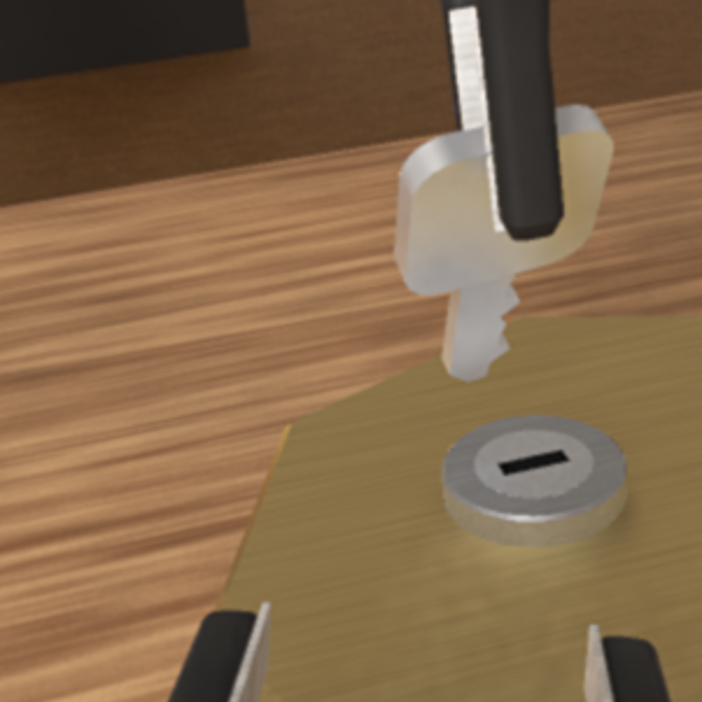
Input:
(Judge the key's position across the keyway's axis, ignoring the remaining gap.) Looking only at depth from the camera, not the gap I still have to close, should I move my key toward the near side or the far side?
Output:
Toward the near side.

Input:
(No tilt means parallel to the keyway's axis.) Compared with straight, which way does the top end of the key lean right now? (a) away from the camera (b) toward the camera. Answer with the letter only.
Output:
b

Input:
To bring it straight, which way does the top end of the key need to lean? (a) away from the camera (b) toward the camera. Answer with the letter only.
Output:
a

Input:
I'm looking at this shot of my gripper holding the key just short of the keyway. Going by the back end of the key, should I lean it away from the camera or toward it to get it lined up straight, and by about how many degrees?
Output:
Away from the camera, 28°

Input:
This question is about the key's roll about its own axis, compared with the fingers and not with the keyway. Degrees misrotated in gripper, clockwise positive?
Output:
-9°

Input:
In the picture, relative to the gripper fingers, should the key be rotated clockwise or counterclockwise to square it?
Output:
It should be rotated clockwise.

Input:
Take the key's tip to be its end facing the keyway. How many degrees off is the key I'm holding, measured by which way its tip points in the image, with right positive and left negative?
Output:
-8°

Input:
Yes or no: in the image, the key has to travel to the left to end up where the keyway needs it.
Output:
No

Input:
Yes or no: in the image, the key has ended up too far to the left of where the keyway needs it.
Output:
Yes

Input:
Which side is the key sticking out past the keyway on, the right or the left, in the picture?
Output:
left
